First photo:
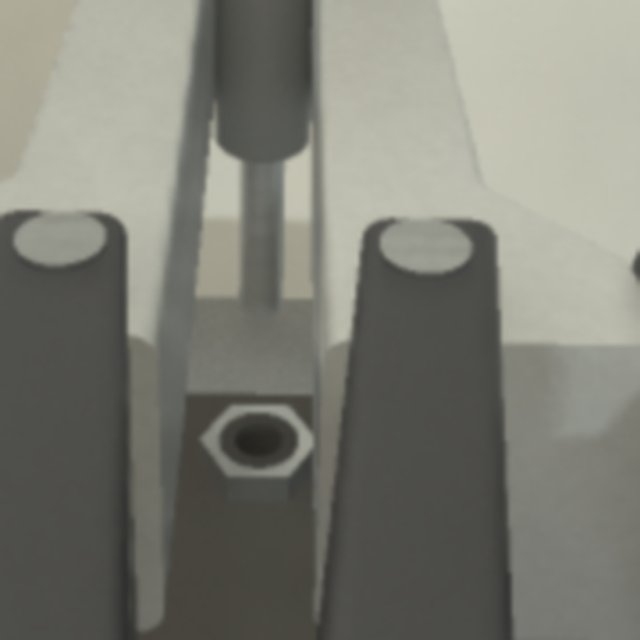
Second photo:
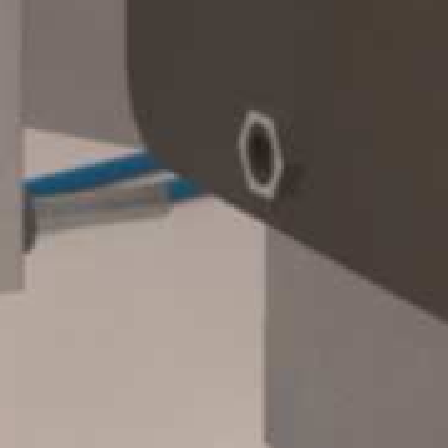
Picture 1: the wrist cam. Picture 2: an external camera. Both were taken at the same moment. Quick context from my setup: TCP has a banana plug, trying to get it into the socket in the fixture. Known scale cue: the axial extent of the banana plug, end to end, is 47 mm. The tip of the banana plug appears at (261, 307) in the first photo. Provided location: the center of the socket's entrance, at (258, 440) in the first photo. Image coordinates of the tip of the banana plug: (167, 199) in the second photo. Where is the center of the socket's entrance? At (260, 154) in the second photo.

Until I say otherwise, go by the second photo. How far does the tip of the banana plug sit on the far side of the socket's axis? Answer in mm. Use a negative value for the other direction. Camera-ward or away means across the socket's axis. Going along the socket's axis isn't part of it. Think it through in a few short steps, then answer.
The second photo: leading end at (167, 199), socket at (260, 154)
The first photo: leading end at (261, 307), socket at (258, 440)
Let g be the gap along the axis, d the offset away from the second photo's camera, and s the offset downward in the second photo
s ≈ 3.8 mm
In the second photo it looks 11.2 mm out along the axis: 0.9 g + 0.44 d = 11.2
In the first photo it looks 0.1 mm across the axis (right is positive): 0.96 d - 0.27 s = 0.1
Solving: g = 11.9 mm, d = 1.2 mm
Answer: 1.2
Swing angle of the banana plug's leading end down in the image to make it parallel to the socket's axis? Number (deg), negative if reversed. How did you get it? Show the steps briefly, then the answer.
Leading end at (167, 199)
10 mm back along its center line: (87, 209)
If it were straight, that would be at (87, 209)
The difference has a component of 0.0 px up in the image
At about 8.94 px/mm, that's 0.0 / 8.94 = 0.0 mm
Its back end leans asin(0.0 / 10) = 0° that way
Answer: 0
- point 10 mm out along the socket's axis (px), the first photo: (259, 352)
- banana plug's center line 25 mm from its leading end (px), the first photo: (263, 66)
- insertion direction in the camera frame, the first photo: [-0.01, 0.91, 0.42]
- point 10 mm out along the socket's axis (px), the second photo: (182, 163)
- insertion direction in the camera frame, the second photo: [0.87, -0.16, 0.46]
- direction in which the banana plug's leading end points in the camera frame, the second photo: [0.87, -0.16, 0.46]
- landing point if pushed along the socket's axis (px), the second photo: (260, 188)
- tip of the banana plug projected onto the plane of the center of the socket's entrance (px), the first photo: (260, 410)
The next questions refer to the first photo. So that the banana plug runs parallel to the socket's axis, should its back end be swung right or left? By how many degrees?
0 deg
